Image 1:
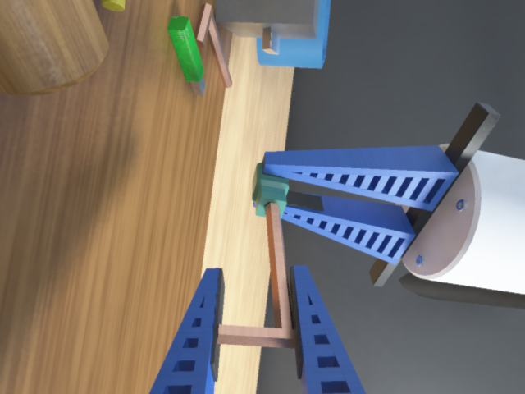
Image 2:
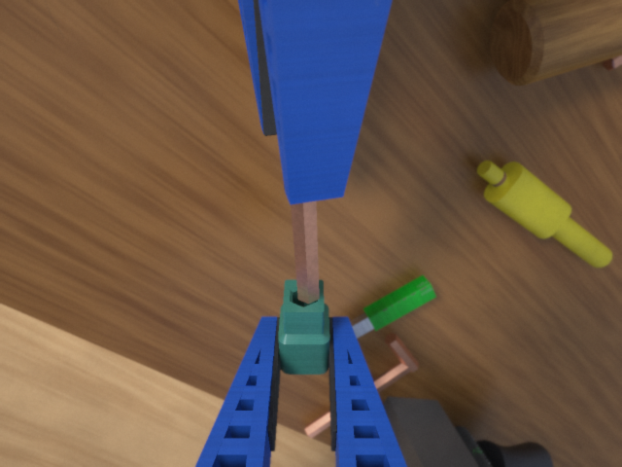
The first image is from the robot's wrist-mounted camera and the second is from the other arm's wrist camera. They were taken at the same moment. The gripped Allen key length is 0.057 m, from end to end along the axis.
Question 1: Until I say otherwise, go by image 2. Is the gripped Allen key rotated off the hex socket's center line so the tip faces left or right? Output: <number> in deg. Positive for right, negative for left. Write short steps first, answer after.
Tip at (308, 295)
20 mm back along its center line: (305, 231)
If it were straight, that would be at (307, 228)
The difference has a component of 2.8 px left
At about 4.83 px/mm, that's 2.8 / 4.83 = 0.6 mm
Its back end leans asin(0.6 / 20) = 2° that way, so its tip points right
Final answer: 2

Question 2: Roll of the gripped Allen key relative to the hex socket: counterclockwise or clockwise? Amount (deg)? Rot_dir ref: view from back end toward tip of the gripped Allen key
1 degree counterclockwise

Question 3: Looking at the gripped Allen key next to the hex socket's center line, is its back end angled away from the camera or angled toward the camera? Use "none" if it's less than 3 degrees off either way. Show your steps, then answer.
Tip at (308, 295)
20 mm back along its center line: (305, 231)
If it were straight, that would be at (307, 228)
The difference has a component of 2.3 px toward the camera
At about 2.99 px/mm, that's 2.3 / 2.99 = 0.8 mm
Its back end leans asin(0.8 / 20) = 2° that way, so its tip points away from the camera
Final answer: none

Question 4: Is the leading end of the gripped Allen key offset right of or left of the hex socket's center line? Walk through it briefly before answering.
Tip at (308, 295), hex socket at (303, 295)
Gap along the axis ≈ 0.3 mm
Pushed straight in, it lands at (308, 296)
Its miss has a component of 5.0 px right
Scale that way ≈ 4.22 px/mm
Offset = 5.0 / 4.22 = 1.2 mm
Final answer: Right
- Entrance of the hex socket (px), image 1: (271, 208)
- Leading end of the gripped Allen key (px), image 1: (272, 207)
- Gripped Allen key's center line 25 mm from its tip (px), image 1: (277, 256)
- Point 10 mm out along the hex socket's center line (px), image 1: (271, 226)
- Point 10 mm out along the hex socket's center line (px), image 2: (303, 264)
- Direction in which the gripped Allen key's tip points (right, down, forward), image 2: [0.03, 0.75, 0.66]
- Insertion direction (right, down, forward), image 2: [0.00, 0.78, 0.63]
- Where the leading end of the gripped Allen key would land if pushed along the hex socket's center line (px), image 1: (272, 206)

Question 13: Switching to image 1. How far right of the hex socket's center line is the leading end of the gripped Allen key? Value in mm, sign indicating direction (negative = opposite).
0.6

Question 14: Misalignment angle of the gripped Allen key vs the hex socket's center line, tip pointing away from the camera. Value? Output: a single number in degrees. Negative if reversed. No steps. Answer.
-2
